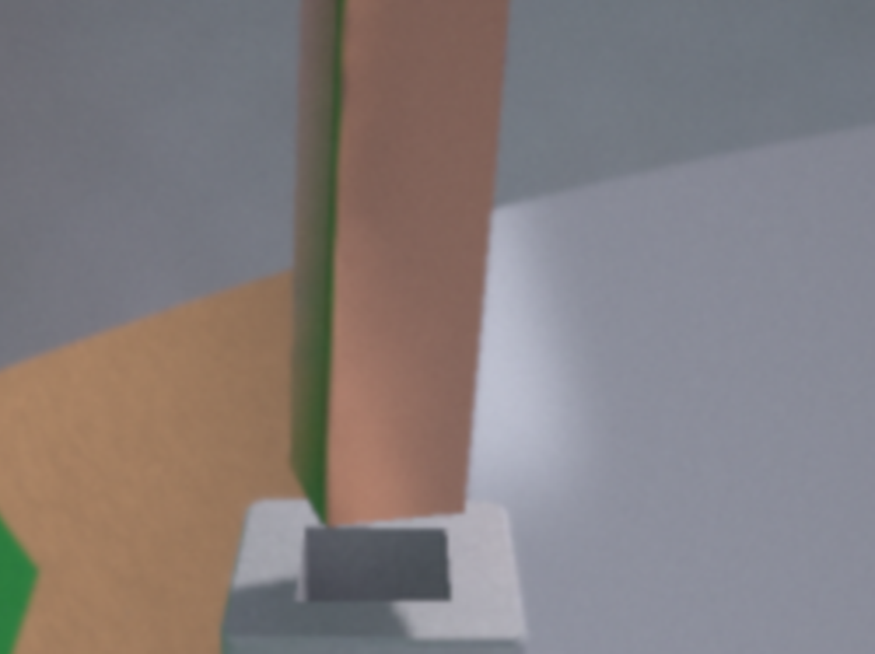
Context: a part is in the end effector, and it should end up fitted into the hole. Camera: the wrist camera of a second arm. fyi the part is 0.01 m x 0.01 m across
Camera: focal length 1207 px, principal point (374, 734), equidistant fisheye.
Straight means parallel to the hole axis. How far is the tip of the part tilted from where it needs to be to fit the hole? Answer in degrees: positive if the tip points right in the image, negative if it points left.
-3°
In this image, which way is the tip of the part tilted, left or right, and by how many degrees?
Left, 3 degrees
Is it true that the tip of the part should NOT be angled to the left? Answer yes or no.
yes
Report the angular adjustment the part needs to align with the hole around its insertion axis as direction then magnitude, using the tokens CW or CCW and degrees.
CW 17
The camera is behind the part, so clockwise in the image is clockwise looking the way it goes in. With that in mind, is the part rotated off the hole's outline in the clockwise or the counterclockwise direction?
It's rotated off in the counterclockwise direction.
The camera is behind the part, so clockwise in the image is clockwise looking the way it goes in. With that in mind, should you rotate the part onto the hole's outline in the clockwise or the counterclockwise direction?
Rotate it in the clockwise direction.
